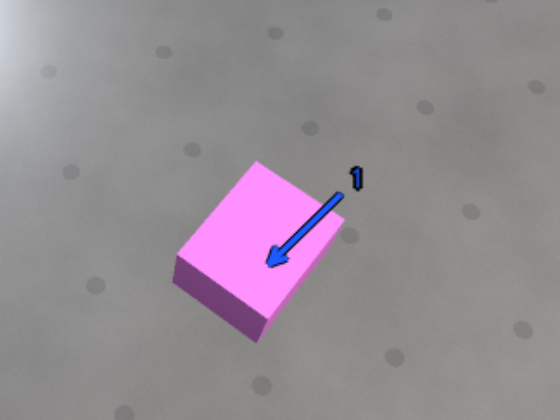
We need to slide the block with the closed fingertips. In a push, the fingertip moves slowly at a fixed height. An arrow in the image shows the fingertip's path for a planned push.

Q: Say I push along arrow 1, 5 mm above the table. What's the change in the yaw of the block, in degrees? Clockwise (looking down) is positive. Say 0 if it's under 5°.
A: 13
